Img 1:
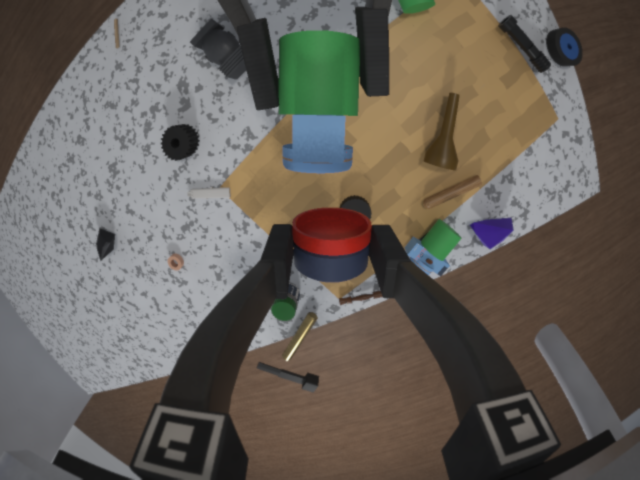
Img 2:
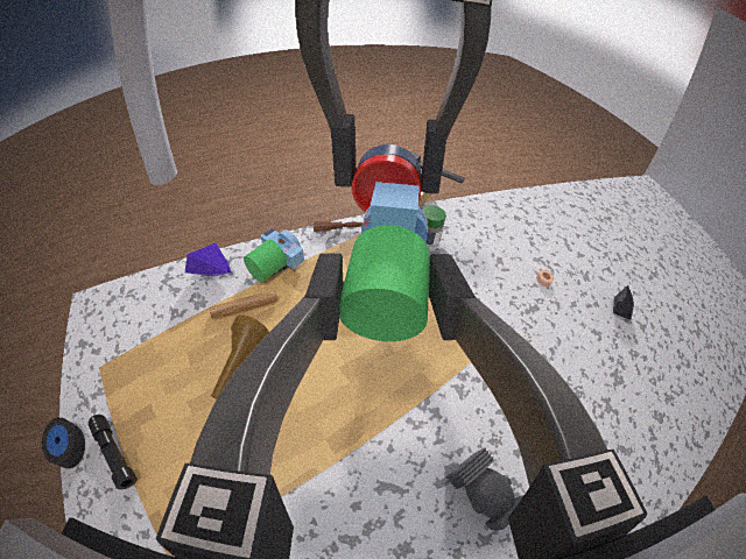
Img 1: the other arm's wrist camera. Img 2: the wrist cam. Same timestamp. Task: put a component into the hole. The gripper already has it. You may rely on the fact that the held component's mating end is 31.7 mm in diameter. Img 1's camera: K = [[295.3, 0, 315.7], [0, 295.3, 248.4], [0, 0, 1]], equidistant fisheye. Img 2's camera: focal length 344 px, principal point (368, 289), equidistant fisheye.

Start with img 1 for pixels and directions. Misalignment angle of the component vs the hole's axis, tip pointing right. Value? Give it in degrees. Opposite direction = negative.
-1
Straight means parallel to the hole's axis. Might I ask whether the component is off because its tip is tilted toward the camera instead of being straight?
Yes
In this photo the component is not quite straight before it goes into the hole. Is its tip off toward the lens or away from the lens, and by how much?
Toward the lens, 3°
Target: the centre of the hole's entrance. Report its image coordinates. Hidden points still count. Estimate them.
(332, 221)
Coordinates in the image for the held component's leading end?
(317, 166)
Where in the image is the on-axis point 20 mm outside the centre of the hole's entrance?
(332, 182)
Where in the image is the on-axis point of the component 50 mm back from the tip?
(319, 58)
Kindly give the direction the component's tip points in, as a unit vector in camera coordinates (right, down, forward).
[-0.02, 0.89, 0.45]
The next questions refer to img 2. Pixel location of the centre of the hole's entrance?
(386, 191)
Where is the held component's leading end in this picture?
(395, 221)
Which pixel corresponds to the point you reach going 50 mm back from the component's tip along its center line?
(384, 300)
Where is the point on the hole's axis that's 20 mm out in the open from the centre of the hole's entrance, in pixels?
(382, 211)
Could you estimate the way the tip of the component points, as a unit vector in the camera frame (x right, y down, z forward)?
[0.14, -0.76, 0.63]
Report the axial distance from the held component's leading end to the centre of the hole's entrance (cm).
2.79 cm
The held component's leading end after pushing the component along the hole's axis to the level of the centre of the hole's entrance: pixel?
(399, 193)
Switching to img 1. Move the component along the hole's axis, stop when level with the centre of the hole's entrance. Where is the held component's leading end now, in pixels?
(317, 221)
